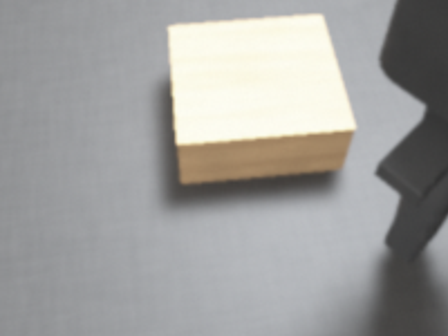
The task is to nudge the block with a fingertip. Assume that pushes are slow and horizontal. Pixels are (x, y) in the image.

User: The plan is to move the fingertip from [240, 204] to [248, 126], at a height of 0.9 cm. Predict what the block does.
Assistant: It slides along with almost no turn.
